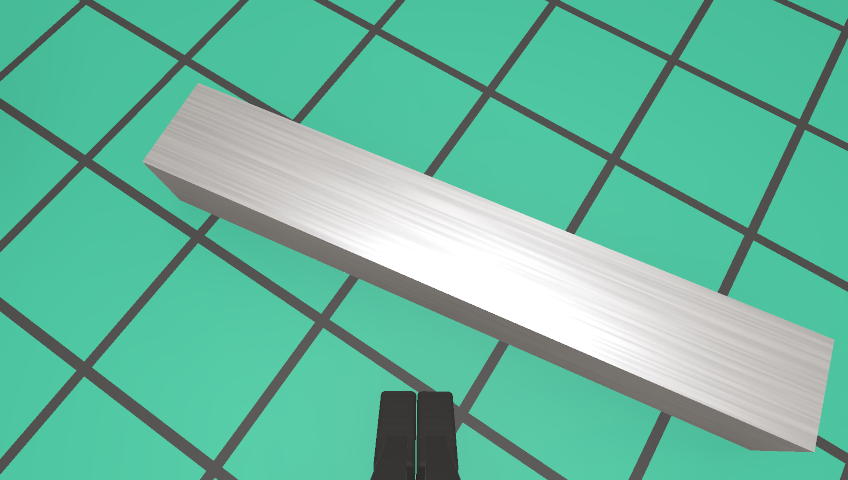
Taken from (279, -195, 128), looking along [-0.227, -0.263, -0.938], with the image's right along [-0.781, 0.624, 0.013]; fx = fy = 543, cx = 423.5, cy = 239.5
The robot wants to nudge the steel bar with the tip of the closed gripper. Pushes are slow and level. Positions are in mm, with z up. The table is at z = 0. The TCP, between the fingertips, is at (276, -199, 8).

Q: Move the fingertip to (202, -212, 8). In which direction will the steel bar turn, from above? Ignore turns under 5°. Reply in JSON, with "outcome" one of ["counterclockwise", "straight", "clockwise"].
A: {"outcome": "counterclockwise"}
